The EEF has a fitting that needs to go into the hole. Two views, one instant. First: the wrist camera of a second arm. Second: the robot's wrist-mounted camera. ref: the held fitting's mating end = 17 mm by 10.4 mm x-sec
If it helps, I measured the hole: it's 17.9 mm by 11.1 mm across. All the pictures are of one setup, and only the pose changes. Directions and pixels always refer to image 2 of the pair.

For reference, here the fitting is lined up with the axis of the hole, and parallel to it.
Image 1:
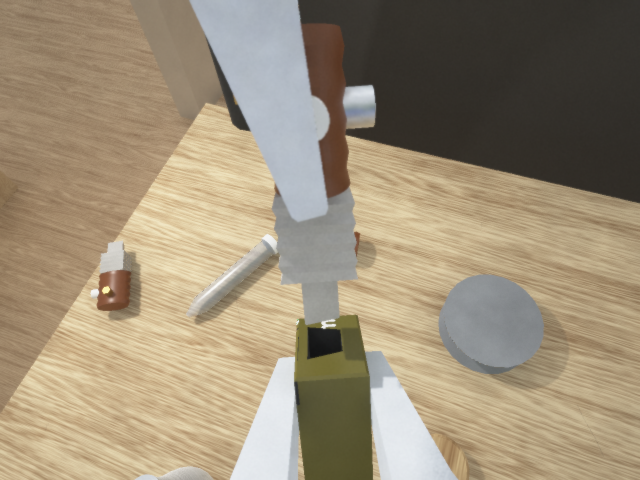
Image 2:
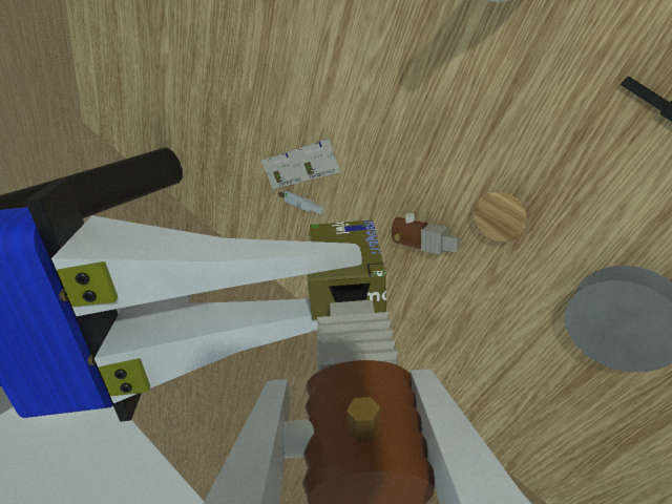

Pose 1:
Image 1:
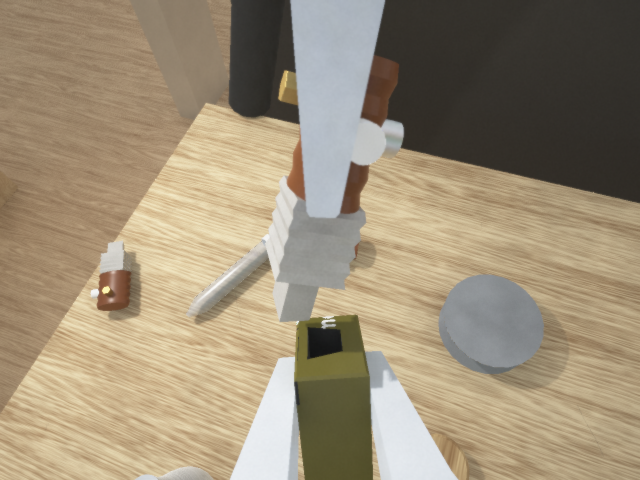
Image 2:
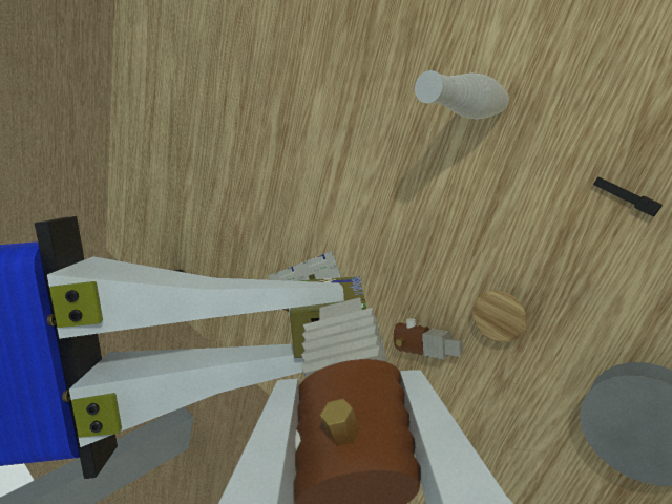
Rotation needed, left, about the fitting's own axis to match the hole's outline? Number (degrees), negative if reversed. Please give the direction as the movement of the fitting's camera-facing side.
-12
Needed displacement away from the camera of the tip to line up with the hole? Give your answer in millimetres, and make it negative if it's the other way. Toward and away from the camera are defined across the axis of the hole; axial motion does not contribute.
10.6
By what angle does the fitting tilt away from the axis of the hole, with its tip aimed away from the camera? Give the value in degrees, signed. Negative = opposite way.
-18

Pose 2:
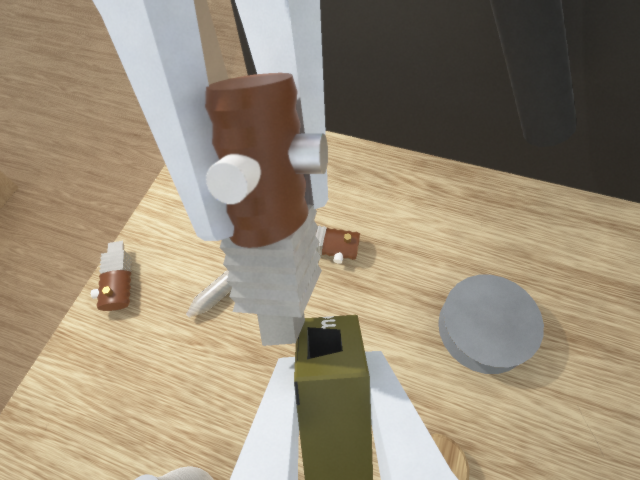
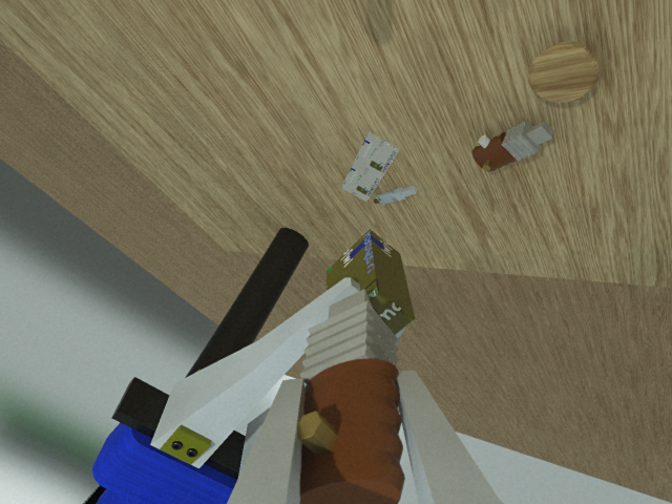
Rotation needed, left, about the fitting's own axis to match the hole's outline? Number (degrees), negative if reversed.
15
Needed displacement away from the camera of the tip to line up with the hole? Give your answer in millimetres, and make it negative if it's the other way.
12.8
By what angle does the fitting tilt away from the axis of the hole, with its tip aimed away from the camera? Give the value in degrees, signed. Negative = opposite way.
-3

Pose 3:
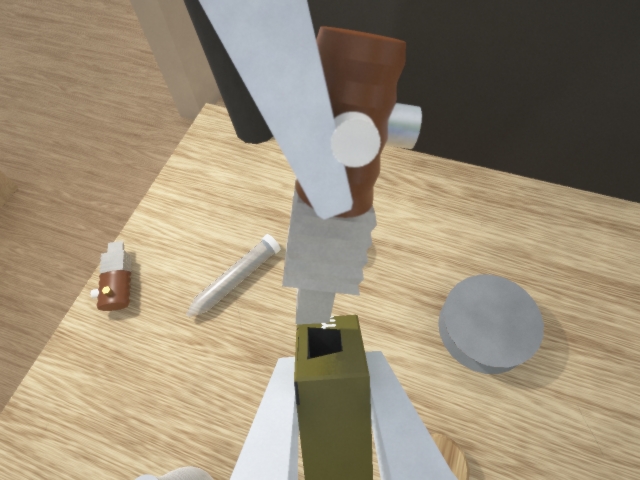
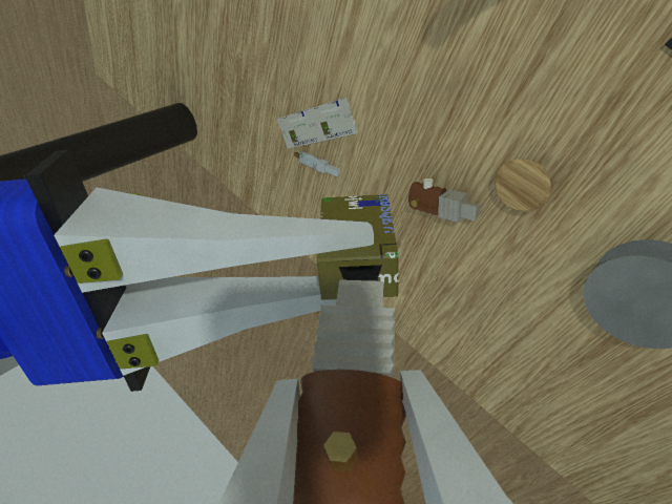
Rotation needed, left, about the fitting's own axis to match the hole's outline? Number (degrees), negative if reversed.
0
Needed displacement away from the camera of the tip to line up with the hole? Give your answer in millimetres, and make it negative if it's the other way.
3.0
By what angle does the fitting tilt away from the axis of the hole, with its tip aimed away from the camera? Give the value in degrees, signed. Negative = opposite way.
-13
